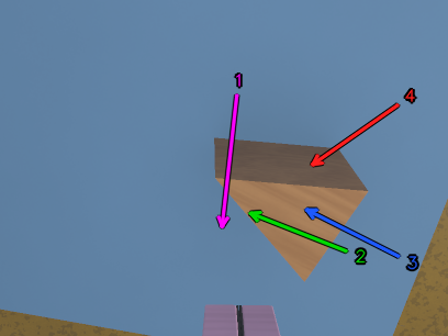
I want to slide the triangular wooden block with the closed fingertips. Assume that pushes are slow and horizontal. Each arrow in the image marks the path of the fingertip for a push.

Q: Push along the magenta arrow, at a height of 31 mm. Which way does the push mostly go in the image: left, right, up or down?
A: down

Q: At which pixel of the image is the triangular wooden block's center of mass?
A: (287, 192)

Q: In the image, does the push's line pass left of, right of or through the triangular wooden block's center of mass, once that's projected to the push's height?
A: Left of it

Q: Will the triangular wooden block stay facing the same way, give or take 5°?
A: No
